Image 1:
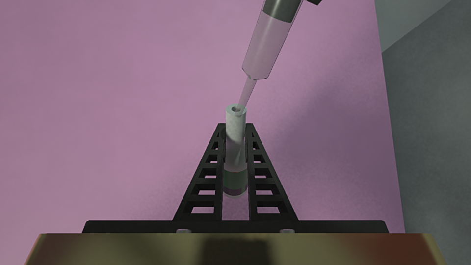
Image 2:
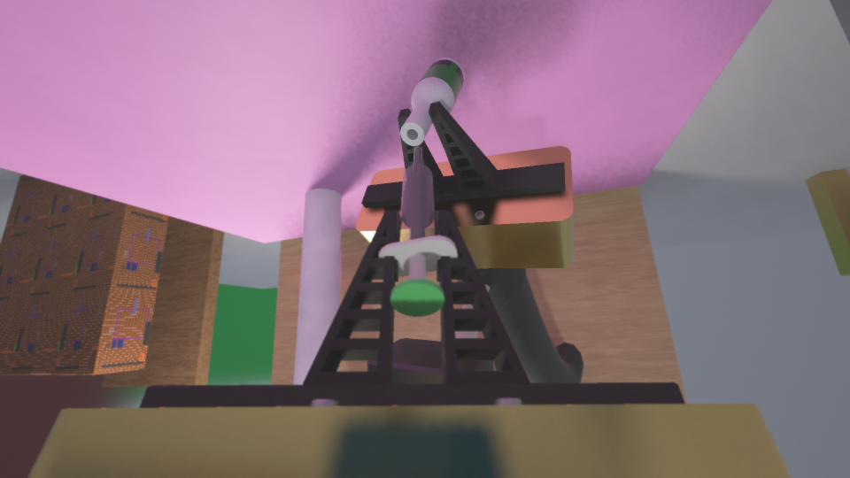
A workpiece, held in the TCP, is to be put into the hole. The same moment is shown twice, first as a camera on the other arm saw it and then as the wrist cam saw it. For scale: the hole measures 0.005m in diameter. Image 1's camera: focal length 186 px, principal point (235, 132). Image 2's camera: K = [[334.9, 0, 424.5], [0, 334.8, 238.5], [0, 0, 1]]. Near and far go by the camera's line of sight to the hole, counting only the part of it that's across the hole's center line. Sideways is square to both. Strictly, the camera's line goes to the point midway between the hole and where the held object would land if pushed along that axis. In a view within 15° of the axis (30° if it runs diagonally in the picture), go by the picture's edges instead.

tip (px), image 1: (237, 115)
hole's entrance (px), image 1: (236, 109)
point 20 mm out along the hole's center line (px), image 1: (237, 71)
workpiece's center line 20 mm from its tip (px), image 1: (252, 78)
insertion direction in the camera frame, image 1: [-0.02, 0.75, 0.67]
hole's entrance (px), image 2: (412, 134)
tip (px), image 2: (417, 149)
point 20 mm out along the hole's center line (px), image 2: (397, 158)
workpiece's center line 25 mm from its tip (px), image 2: (417, 179)
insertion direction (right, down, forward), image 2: [0.25, -0.68, 0.69]
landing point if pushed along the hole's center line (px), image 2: (418, 147)
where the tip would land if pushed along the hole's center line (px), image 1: (237, 116)
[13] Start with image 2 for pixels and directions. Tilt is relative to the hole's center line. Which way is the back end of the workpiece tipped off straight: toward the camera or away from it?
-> The back end is tipped toward the camera.
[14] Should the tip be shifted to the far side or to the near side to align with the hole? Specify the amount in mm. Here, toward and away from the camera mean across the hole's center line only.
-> 4.0 mm to the near side
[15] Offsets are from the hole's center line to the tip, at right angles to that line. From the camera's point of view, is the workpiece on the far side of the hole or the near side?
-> The far side
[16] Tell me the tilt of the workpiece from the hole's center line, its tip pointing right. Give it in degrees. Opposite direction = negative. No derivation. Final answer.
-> -12
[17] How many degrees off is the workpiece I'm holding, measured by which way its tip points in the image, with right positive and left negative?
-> -12°
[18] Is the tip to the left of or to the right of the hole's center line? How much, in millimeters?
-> 5.2 mm right
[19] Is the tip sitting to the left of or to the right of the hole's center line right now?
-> right
